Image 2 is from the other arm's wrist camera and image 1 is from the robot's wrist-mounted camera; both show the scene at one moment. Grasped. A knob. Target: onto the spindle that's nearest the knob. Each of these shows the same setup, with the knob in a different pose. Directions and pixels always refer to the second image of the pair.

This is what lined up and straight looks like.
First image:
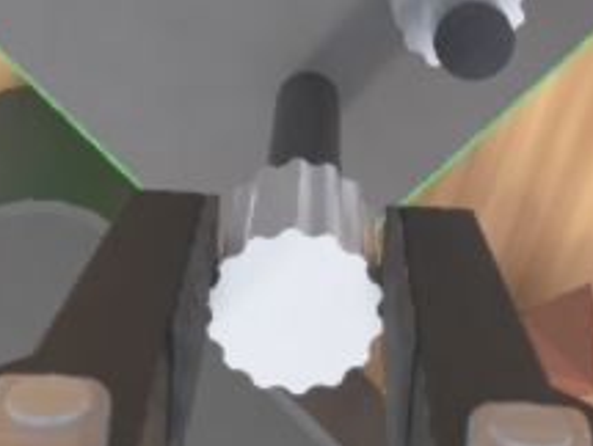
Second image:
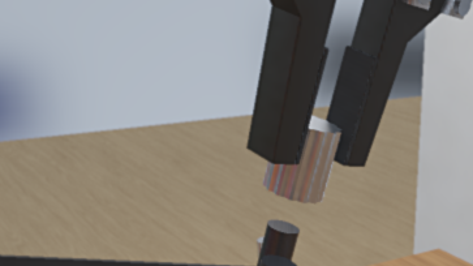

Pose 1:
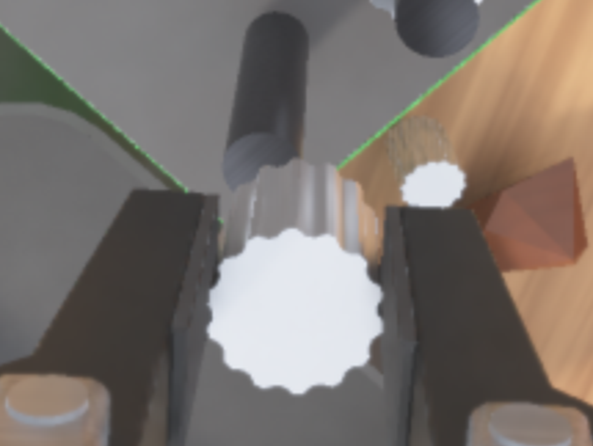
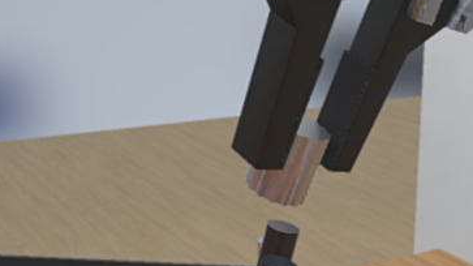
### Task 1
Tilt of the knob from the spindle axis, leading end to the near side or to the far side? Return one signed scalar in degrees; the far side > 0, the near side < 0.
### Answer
6
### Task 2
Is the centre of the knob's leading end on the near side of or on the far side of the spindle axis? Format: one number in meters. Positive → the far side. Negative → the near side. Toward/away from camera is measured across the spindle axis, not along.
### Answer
-0.0017
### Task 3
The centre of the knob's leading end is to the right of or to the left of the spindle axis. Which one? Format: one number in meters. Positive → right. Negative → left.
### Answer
-0.0041
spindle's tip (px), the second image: (283, 226)
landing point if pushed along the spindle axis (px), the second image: (266, 224)

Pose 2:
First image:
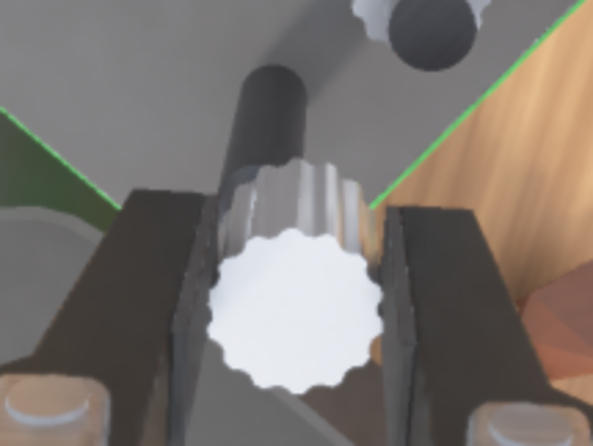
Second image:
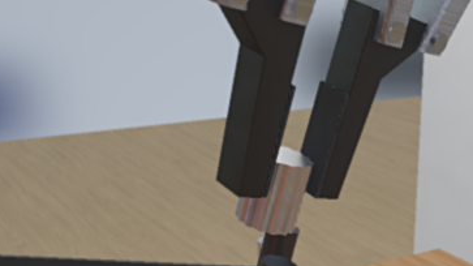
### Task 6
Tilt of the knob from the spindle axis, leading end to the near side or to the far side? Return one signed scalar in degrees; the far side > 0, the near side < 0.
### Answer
1
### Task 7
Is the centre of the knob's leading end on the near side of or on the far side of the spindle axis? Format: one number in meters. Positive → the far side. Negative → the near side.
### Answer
-0.0010
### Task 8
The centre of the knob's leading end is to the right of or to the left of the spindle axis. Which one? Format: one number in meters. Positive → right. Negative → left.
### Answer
-0.0047
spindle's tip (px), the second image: (283, 226)
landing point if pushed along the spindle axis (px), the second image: (264, 222)
